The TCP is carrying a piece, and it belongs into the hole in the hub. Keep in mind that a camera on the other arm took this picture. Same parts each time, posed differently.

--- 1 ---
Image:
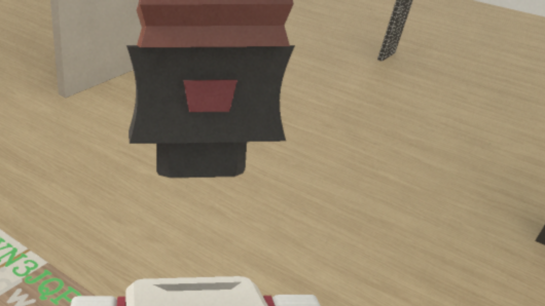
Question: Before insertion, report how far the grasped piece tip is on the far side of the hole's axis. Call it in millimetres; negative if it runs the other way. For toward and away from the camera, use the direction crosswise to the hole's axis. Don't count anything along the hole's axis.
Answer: 0.0
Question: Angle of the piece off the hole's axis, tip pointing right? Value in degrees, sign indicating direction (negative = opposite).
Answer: 0.0
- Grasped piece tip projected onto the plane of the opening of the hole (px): (198, 286)

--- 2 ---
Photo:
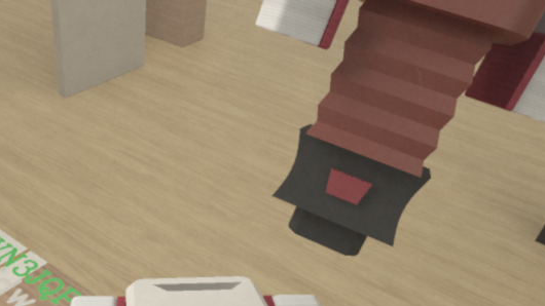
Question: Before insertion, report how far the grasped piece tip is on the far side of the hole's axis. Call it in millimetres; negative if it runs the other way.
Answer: 22.2
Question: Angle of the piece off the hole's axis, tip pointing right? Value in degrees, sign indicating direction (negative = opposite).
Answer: -17.3
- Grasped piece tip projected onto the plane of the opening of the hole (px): (318, 257)

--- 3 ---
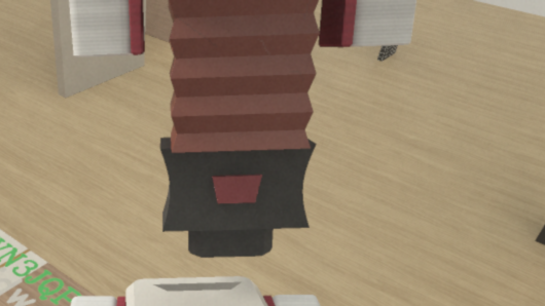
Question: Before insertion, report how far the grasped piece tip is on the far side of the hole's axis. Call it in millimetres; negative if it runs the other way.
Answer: 1.3
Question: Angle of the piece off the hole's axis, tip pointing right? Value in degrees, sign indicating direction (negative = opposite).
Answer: 1.7
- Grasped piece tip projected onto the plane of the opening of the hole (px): (229, 285)

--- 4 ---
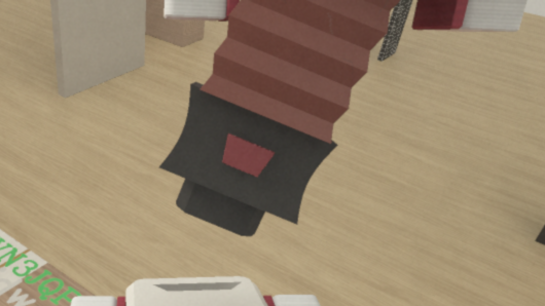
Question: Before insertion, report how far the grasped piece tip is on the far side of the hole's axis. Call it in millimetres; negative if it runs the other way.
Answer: 1.2
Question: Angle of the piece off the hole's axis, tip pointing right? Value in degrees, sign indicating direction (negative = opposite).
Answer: -20.9
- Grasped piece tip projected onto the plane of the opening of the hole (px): (210, 284)
